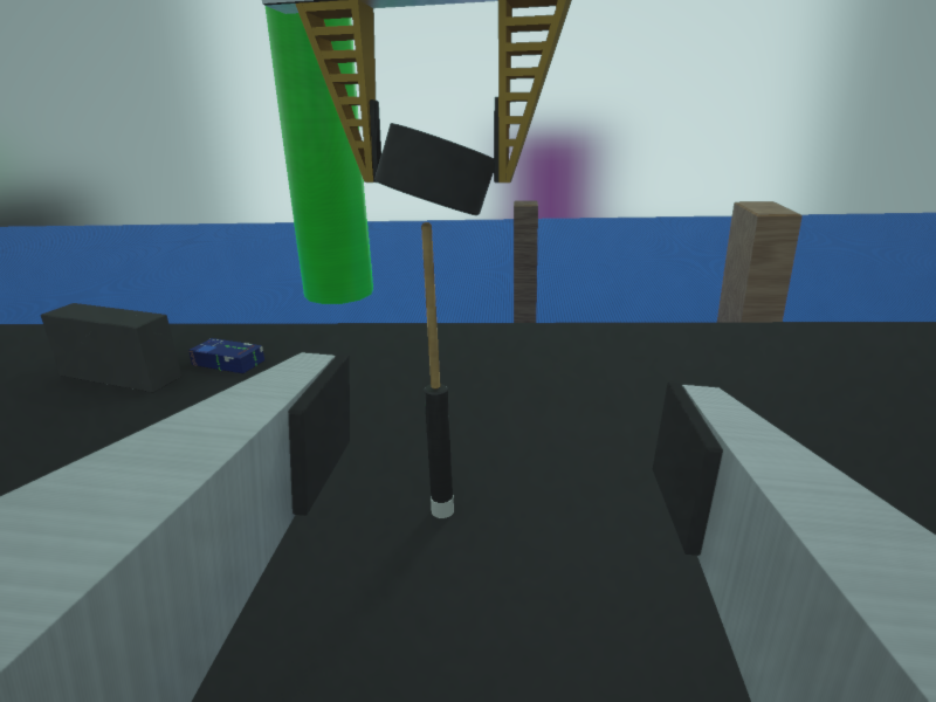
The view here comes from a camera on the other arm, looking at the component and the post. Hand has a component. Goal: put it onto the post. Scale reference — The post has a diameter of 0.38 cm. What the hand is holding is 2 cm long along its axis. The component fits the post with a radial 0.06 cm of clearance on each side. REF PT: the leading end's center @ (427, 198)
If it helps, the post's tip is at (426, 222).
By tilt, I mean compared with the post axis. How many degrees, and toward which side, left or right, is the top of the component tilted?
20.6 degrees, right
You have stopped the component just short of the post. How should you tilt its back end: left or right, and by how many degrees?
Left, 20.6°
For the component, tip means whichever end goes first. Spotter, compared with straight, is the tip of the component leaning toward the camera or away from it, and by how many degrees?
Toward the camera, 7.4°
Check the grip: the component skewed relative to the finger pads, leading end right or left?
left
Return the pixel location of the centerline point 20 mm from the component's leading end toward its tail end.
(444, 142)
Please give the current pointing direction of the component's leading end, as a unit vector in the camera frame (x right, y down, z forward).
[-0.31, 0.92, 0.24]
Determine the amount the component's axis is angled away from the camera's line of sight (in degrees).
87.8 degrees
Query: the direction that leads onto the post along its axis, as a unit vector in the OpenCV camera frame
[0.03, 0.92, 0.40]
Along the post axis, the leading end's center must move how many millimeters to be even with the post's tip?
8 mm
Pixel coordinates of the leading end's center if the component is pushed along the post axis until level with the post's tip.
(428, 221)
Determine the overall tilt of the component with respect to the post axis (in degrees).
21.8 degrees
